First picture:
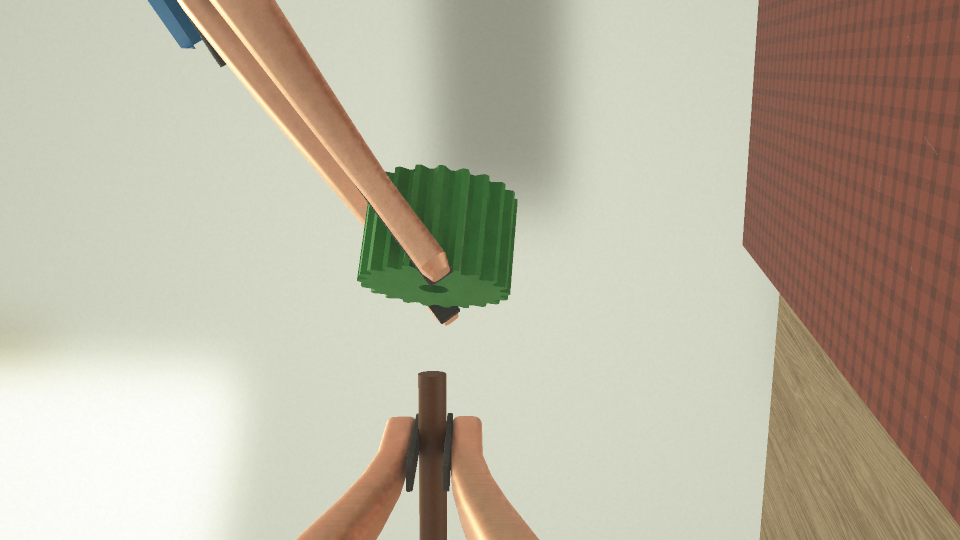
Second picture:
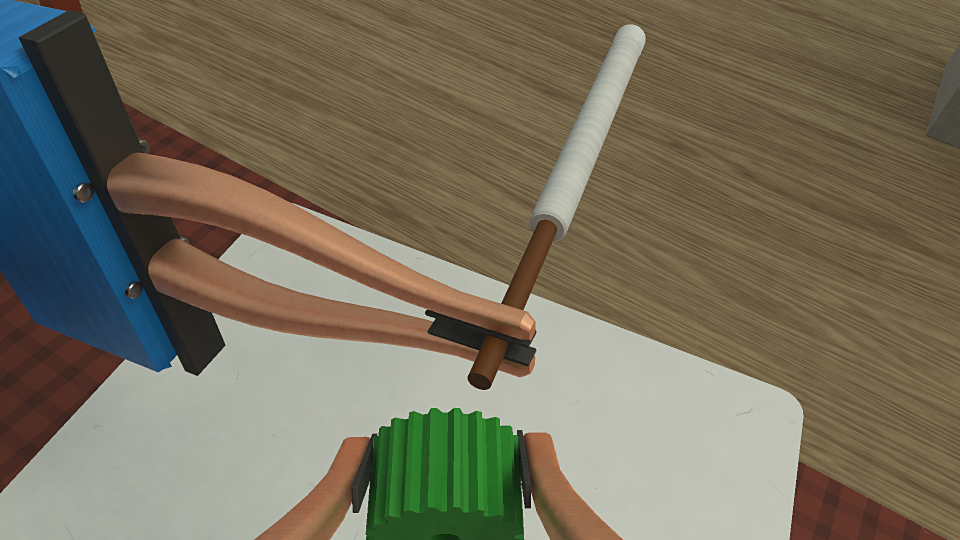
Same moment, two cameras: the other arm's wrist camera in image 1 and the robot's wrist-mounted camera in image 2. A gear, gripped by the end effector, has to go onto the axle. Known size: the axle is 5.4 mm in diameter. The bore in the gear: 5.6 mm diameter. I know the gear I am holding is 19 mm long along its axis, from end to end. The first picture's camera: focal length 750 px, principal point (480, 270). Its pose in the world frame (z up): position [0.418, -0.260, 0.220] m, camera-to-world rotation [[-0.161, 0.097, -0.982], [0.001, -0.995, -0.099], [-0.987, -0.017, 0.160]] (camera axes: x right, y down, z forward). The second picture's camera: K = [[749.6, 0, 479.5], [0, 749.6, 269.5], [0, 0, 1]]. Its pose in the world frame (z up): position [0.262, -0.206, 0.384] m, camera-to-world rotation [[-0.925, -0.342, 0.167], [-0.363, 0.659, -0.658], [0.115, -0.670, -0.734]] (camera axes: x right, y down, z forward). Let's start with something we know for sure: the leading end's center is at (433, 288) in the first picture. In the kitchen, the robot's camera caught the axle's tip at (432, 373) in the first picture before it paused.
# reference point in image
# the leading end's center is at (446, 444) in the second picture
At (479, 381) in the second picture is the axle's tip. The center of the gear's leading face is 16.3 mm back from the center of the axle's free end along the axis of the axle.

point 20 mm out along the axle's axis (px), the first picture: (431, 268)
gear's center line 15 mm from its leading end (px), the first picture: (442, 214)
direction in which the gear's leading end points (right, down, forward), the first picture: [-0.09, 0.96, -0.28]
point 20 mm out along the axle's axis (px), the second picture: (444, 460)
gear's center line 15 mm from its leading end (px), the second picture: (445, 519)
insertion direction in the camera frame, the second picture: [0.34, -0.66, 0.67]
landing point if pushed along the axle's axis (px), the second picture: (474, 381)
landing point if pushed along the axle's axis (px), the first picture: (434, 374)

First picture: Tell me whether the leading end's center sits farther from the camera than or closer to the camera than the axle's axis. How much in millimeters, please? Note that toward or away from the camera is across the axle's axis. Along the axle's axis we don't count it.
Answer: closer, 1.1 mm

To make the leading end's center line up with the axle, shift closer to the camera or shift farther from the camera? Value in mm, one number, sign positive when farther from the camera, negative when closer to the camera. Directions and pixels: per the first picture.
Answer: +1.1

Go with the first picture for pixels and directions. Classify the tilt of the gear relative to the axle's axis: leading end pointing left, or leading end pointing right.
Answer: left

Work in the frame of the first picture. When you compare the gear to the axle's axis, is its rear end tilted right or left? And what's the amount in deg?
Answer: right, 6°

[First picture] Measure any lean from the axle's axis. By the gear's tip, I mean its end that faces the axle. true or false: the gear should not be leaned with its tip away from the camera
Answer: false

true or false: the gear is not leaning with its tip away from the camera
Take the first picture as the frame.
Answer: true
